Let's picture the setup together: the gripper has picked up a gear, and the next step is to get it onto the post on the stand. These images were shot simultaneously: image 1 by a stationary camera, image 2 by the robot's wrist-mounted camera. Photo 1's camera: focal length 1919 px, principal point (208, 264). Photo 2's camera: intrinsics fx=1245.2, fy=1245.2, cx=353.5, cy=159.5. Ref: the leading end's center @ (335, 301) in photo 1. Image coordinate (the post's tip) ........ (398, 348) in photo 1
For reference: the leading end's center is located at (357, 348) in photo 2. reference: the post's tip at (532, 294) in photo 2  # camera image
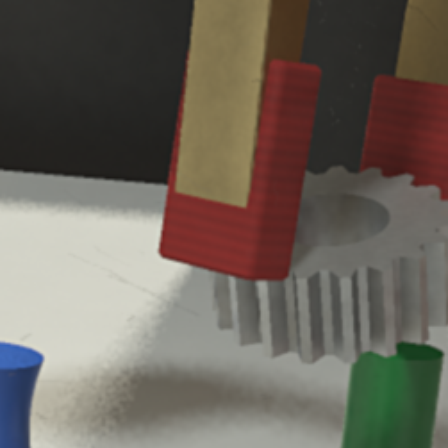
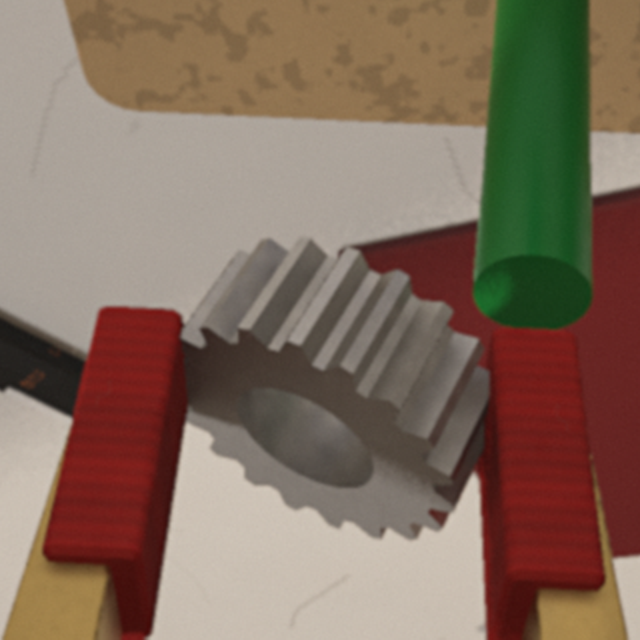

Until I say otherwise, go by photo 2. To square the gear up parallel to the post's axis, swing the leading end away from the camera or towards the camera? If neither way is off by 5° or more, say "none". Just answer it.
none
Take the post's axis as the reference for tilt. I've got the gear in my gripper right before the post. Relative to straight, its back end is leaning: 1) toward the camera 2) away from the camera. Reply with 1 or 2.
2
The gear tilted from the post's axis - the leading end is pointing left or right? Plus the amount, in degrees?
Right, 19°
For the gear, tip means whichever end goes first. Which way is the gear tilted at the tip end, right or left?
Right
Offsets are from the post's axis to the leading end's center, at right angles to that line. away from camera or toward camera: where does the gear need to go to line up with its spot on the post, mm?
toward camera, 1 mm
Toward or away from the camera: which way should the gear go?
Toward the camera
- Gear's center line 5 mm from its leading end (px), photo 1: (333, 259)
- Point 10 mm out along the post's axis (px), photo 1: (409, 261)
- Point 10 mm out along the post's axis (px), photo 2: (528, 389)
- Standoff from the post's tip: 7 mm
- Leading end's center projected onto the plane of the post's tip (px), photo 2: (368, 283)
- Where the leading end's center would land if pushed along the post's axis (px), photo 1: (327, 366)
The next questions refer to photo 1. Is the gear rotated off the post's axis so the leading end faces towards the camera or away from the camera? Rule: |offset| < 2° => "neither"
Away
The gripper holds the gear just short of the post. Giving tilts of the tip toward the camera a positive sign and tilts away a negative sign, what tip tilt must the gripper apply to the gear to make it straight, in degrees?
+17°
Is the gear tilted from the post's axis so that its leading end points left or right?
Right
